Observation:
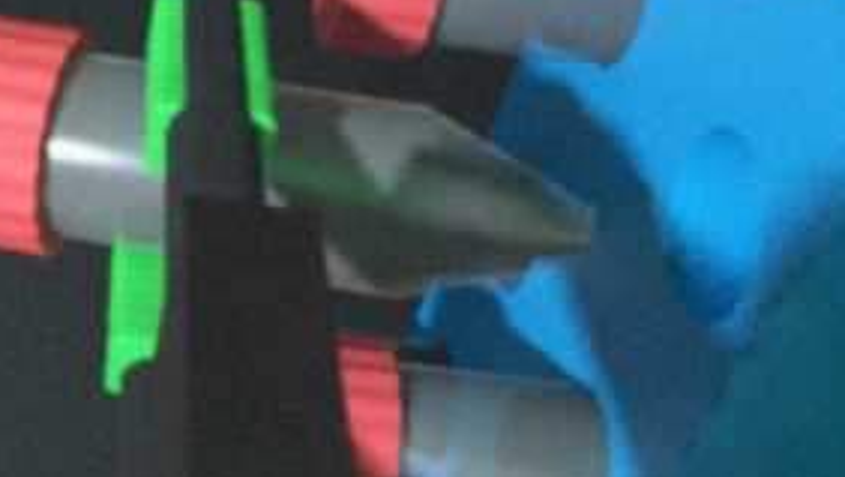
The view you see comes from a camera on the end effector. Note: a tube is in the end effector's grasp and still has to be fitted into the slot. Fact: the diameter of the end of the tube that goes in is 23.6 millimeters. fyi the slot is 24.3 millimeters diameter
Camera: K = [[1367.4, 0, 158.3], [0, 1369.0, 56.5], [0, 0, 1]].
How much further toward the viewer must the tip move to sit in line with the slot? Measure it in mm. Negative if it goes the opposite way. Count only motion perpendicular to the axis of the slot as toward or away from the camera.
-4.1
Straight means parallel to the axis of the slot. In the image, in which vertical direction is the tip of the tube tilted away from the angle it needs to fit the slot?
Down
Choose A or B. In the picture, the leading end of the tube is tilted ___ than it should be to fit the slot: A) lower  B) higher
A
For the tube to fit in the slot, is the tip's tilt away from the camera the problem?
No
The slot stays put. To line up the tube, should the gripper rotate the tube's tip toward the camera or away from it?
Rotate the tip 15° away from the camera.
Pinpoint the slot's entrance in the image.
(711, 223)
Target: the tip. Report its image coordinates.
(590, 232)
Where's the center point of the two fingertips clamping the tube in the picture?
(184, 135)
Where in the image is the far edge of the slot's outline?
(667, 219)
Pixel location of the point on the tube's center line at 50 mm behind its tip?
(183, 162)
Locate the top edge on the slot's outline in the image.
(720, 126)
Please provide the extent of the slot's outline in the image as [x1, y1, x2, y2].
[666, 126, 763, 323]
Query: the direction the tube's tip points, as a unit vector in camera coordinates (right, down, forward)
[0.97, 0.15, -0.20]
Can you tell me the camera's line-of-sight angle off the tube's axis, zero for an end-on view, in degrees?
83°
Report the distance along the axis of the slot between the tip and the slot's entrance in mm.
16.8 mm
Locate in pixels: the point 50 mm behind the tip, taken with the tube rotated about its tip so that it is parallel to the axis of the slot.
(176, 180)
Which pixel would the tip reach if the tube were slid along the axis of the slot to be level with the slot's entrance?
(725, 249)
